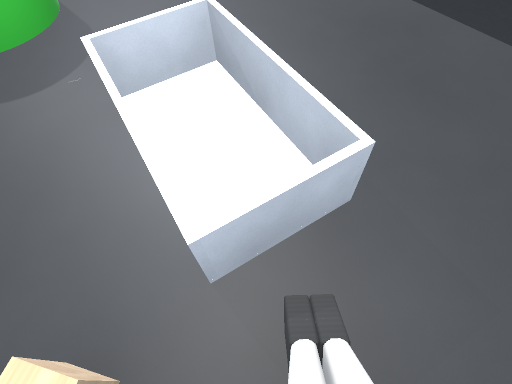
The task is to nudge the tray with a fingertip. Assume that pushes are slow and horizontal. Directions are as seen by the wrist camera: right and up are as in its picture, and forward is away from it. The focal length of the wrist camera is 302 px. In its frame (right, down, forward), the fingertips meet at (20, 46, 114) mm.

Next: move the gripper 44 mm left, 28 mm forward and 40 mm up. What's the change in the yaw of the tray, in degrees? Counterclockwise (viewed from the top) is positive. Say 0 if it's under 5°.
-14
